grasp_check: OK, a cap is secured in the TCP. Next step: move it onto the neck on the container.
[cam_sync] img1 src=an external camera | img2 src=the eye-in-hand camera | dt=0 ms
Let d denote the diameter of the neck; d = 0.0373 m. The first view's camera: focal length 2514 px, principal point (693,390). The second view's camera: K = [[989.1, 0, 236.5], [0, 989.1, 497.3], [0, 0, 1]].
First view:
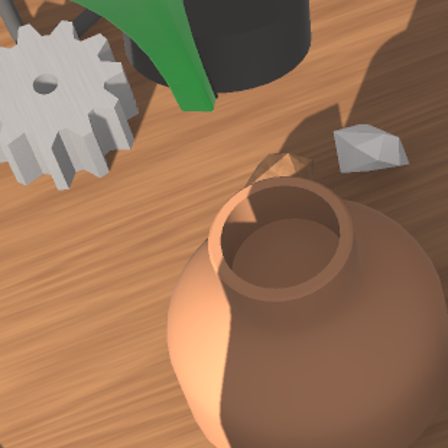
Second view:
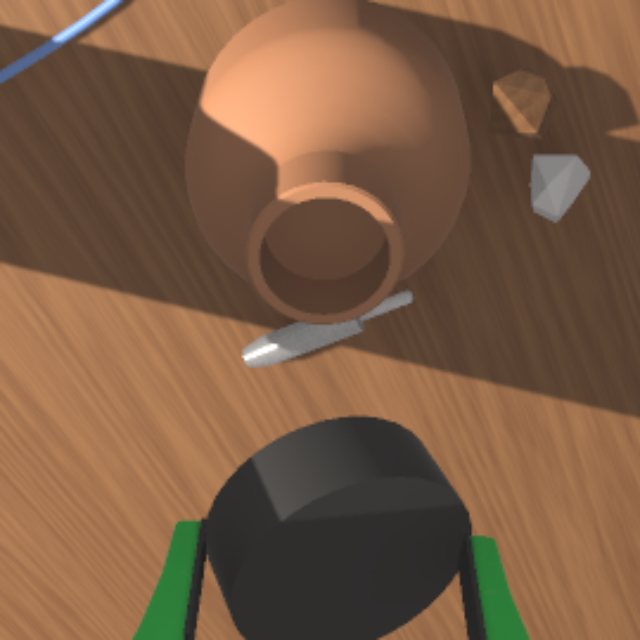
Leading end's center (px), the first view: (218,42)
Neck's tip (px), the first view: (280,236)
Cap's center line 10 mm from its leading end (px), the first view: (215,4)
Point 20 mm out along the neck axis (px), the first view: (267,195)
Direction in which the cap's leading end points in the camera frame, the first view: [-0.04, 0.75, 0.66]
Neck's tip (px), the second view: (324,258)
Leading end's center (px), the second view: (319,511)
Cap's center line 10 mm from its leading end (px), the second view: (341,552)
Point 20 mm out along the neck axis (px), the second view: (323,304)
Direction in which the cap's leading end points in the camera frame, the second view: [-0.30, -0.67, 0.68]
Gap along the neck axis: 86.0 mm
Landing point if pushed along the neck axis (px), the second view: (324,257)
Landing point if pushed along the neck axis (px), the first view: (279,236)
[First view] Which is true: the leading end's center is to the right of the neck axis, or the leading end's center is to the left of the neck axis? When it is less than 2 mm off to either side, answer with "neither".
neither
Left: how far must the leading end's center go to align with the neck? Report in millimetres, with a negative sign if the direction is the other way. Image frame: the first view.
-0.3
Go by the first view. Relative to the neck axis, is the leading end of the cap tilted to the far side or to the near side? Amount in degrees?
19.7° to the near side
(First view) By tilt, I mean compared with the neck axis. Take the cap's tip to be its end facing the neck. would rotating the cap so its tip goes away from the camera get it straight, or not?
yes
